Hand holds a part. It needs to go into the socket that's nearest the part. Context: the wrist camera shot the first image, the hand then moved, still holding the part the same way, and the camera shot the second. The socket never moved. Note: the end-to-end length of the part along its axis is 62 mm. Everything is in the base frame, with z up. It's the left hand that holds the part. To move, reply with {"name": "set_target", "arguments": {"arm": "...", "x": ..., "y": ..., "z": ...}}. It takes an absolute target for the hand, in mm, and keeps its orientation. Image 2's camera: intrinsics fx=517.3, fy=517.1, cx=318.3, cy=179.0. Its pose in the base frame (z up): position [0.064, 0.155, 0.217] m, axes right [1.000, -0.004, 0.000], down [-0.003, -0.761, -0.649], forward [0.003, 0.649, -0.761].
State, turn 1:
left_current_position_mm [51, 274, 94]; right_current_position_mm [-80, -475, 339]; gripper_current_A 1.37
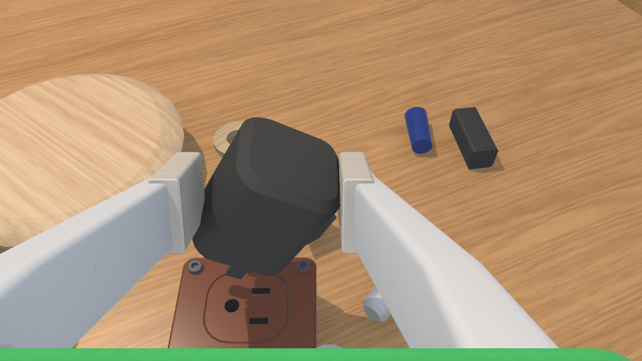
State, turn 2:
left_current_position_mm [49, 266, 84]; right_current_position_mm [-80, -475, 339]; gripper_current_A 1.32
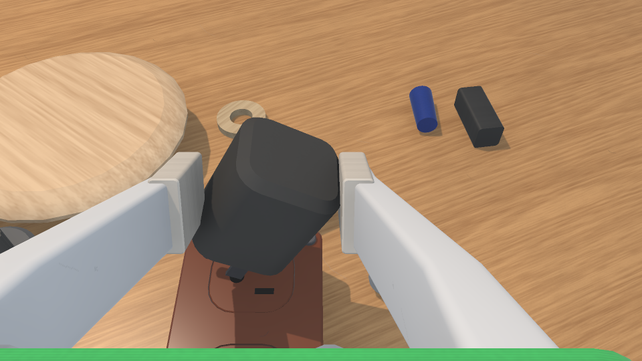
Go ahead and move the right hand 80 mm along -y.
{"name": "set_target", "arguments": {"arm": "right", "x": -80, "y": -555, "z": 339}}

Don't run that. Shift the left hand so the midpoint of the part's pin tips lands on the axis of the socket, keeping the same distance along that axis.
{"name": "set_target", "arguments": {"arm": "left", "x": 60, "y": 262, "z": 84}}
